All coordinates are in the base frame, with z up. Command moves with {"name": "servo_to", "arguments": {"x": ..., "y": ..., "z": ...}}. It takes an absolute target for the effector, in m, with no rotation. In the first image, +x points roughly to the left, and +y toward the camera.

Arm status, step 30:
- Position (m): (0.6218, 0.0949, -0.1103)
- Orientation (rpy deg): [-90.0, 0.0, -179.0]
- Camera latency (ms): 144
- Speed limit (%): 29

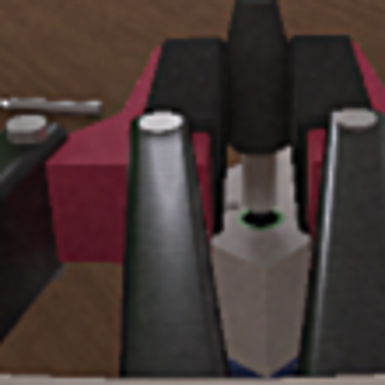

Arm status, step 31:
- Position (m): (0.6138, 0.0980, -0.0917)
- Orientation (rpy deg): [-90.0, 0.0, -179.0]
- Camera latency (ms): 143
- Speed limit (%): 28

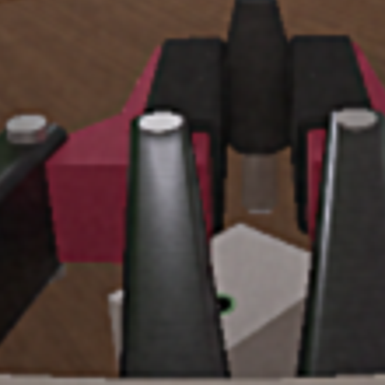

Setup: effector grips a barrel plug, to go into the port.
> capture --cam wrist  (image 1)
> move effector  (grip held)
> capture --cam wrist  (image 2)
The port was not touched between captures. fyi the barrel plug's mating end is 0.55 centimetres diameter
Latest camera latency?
143 ms
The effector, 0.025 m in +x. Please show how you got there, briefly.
Now at (0.6138, 0.0980, -0.0917)
Move by (0.0250, 0.0000, 0.0000)
x: 0.6138 + 0.0250 = 0.6388
y: 0.0980 + 0.0000 = 0.0980
z: -0.0917 + 0.0000 = -0.0917
Final answer: {"name": "servo_to", "arguments": {"x": 0.6388, "y": 0.0980, "z": -0.0917}}
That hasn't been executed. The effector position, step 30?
(0.6218, 0.0949, -0.1103)
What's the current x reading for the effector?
0.6138 m
